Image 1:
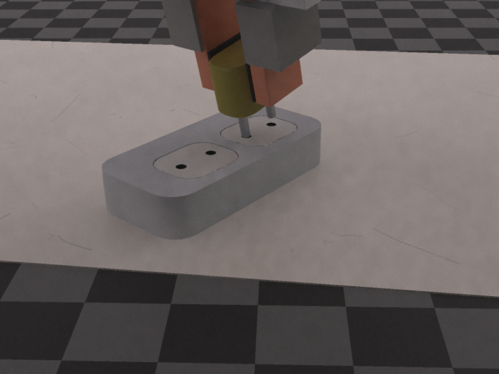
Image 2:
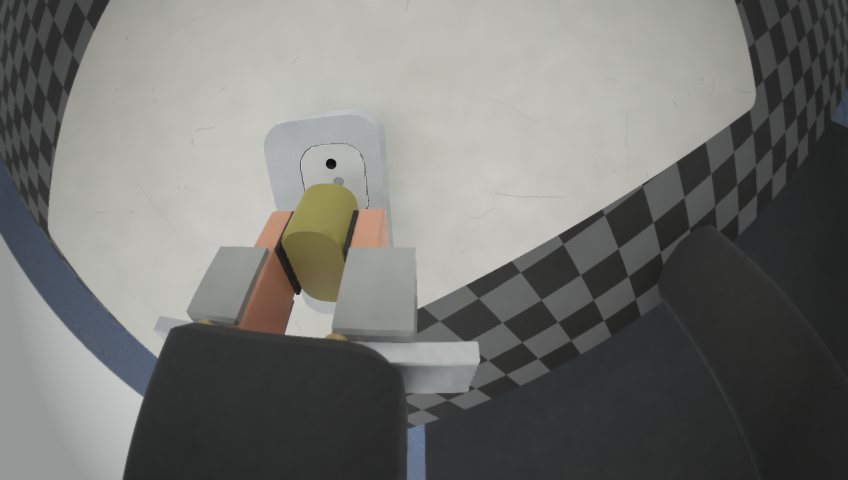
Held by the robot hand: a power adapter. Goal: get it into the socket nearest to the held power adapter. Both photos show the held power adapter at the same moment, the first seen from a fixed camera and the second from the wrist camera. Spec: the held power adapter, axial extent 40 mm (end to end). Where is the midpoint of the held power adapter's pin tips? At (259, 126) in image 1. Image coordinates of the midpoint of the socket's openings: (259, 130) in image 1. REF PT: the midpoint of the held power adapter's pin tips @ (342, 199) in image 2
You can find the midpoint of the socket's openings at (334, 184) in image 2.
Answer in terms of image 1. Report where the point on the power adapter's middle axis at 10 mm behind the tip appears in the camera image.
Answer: (255, 108)
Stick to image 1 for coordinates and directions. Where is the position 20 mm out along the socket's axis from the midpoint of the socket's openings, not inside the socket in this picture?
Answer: (258, 91)
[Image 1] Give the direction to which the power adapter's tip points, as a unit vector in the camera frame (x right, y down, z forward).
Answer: [0.16, 0.80, 0.58]
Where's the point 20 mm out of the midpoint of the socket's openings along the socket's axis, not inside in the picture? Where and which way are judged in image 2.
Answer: (321, 203)
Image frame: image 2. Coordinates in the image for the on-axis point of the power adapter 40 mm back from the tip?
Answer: (319, 270)
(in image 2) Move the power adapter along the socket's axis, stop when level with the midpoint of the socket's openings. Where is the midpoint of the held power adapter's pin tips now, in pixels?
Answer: (345, 194)
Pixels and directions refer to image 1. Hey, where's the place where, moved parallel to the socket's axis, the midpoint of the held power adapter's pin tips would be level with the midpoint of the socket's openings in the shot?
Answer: (259, 135)
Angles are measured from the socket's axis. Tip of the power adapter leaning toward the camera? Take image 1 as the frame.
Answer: No
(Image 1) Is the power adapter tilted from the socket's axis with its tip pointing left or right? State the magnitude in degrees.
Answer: right, 8°
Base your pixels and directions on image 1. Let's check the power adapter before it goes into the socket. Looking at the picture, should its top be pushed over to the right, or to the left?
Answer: Right
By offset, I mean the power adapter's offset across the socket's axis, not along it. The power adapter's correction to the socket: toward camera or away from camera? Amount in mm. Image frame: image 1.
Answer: Away from camera, 7 mm.
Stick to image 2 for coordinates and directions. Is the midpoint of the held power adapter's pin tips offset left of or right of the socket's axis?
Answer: right
